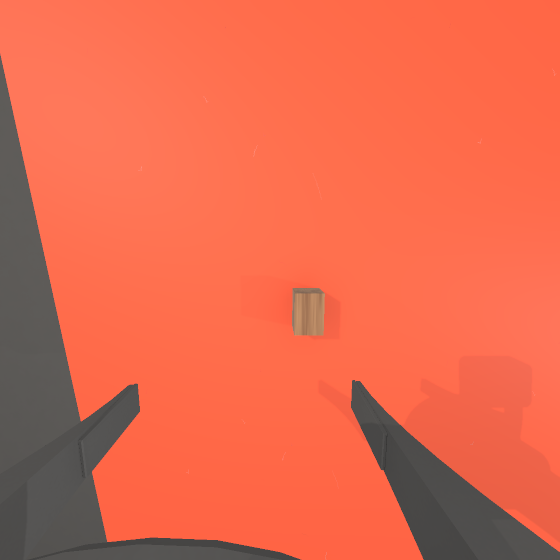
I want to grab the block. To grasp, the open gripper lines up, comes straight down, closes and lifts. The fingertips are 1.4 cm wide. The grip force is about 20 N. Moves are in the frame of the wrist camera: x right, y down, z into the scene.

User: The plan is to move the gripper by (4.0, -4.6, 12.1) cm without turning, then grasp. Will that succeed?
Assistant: Yes.
